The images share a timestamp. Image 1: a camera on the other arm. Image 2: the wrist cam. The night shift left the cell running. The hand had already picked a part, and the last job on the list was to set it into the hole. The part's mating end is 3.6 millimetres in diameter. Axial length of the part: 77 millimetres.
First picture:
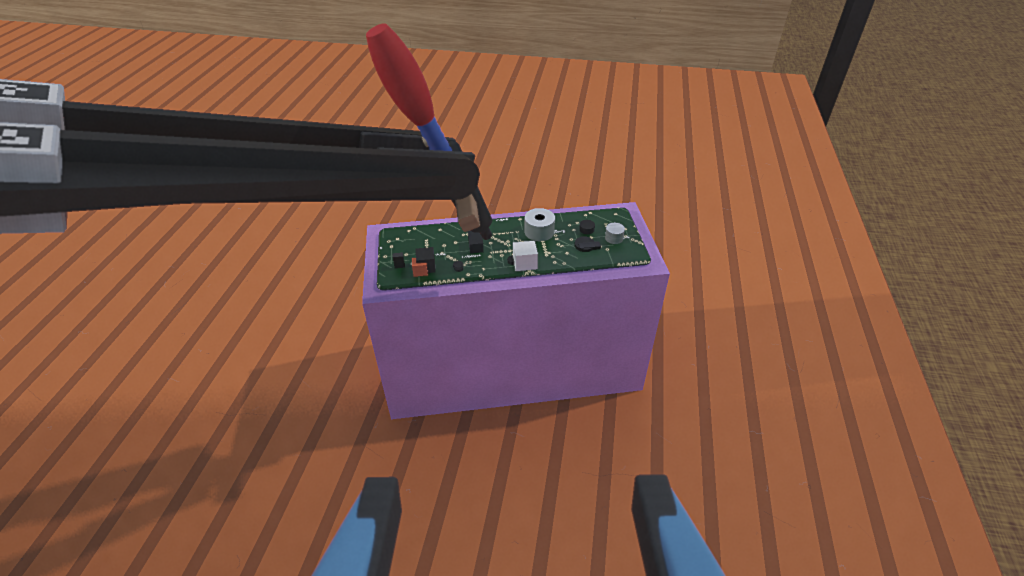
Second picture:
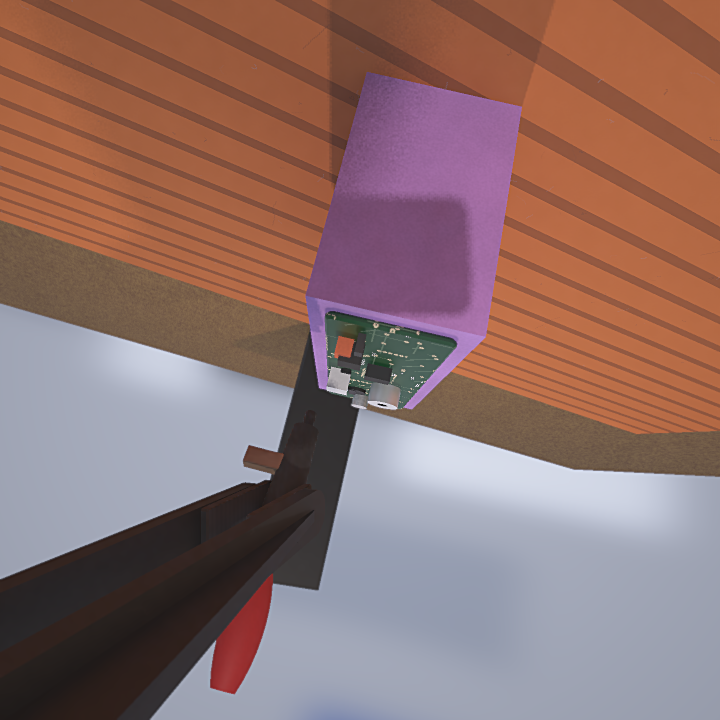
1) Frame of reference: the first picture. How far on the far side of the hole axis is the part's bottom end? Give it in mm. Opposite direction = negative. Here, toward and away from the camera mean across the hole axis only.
-27
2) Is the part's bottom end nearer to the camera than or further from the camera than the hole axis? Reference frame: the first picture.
Nearer
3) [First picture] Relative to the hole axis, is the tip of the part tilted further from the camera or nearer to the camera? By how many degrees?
5 degrees further
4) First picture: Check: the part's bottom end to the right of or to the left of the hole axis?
Left
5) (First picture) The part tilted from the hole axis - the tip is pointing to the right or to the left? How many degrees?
20 degrees right
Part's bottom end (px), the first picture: (487, 236)
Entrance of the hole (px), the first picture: (539, 217)
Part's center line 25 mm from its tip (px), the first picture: (458, 181)
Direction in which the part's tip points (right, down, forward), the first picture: [0.34, 0.63, 0.69]
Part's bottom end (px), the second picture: (311, 412)
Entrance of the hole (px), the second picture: (382, 405)
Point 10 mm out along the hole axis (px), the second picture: (376, 430)
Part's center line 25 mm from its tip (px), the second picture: (288, 484)
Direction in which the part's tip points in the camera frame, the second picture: [0.21, -0.79, 0.58]
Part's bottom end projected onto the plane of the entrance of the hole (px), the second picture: (320, 378)
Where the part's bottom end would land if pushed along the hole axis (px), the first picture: (488, 262)
